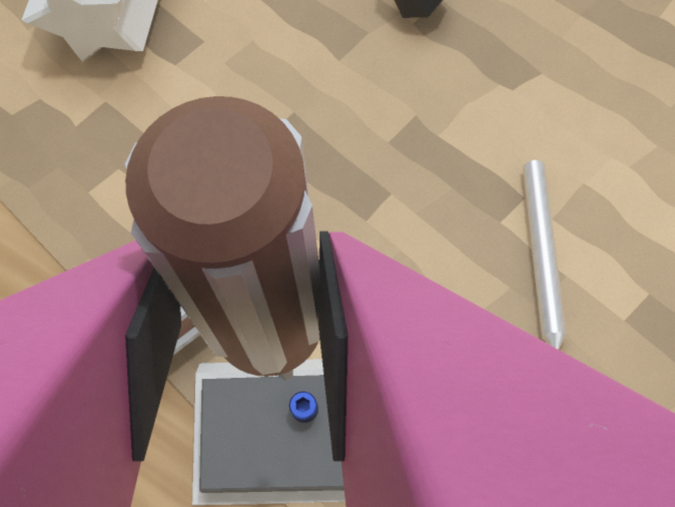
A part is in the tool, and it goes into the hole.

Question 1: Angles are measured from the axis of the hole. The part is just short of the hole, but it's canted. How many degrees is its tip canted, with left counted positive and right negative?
+2°
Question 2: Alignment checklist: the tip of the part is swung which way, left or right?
left
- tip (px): x=285, y=372
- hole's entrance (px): x=302, y=404
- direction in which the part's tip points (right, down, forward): [0.08, 0.31, 0.95]
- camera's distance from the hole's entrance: 22.7 cm
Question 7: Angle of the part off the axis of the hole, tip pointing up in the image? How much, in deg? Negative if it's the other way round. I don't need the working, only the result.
+2
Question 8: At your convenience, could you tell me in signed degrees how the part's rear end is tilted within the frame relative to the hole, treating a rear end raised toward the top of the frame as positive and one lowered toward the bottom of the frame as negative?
-2°
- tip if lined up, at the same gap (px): x=288, y=374
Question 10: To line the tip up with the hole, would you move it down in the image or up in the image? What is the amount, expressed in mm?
down, 0.5 mm
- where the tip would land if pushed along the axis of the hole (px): x=300, y=402
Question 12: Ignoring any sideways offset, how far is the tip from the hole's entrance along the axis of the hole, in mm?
Hard to tell from nearly end-on: probably 27 to 51 mm. A side view would settle it.
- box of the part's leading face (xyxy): [278, 364, 293, 380]
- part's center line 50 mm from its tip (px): x=263, y=312
